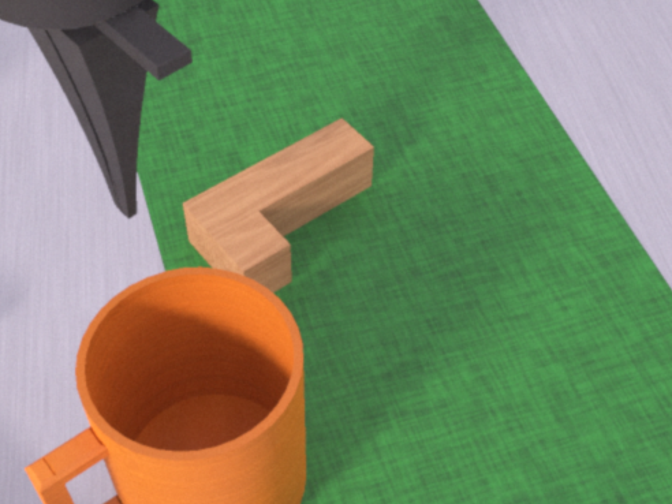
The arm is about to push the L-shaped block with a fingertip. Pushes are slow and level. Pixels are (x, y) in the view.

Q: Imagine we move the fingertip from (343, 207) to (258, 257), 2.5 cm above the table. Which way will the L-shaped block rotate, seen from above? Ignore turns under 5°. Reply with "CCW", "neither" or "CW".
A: CW
